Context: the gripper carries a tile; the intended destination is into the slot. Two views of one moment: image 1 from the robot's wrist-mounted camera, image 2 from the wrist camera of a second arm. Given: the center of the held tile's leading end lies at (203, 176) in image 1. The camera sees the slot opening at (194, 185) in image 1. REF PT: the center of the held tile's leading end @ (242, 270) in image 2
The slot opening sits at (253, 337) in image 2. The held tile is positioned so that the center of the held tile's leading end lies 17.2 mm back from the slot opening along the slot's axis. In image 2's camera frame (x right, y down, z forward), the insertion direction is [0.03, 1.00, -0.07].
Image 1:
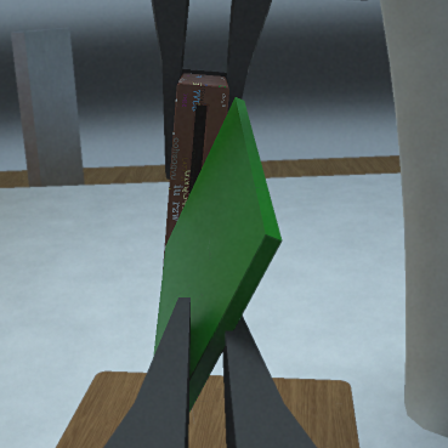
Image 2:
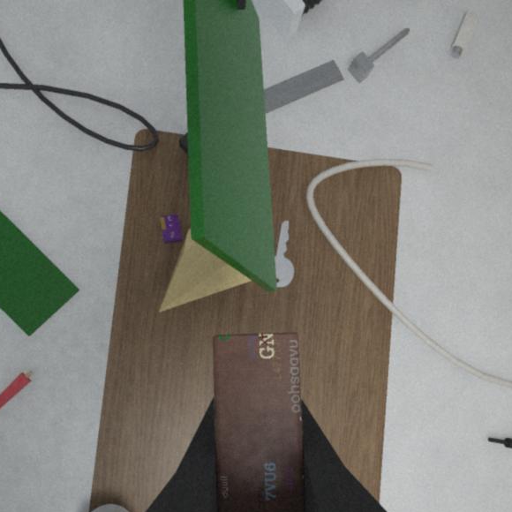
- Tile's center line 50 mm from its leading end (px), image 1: (204, 246)
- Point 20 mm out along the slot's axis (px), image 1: (193, 201)
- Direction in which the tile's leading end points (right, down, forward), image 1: [0.02, -0.37, 0.93]
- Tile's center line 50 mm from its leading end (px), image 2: (233, 97)
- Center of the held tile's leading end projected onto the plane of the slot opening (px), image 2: (244, 336)
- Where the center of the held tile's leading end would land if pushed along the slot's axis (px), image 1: (203, 164)
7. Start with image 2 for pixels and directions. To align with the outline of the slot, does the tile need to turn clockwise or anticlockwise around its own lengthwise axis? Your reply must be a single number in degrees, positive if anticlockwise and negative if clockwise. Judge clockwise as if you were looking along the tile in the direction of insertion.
18.9
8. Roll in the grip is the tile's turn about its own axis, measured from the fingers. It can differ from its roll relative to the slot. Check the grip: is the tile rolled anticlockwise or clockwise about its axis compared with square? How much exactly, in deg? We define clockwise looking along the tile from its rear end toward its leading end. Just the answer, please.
Clockwise, 23.7°
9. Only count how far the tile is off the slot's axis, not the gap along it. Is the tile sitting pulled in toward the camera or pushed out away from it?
Pulled in toward the camera, 7.5 mm.
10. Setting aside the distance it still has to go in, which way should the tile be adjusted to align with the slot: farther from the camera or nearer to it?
Farther
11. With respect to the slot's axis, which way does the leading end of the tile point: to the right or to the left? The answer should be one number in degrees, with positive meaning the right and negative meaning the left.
1.2
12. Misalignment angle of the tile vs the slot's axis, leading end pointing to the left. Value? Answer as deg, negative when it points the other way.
-1.2
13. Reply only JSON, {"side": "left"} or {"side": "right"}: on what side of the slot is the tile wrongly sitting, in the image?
{"side": "left"}
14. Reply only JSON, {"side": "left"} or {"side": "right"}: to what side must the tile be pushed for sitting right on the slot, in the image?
{"side": "right"}
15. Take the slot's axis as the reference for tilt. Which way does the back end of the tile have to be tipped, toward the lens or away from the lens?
Toward the lens
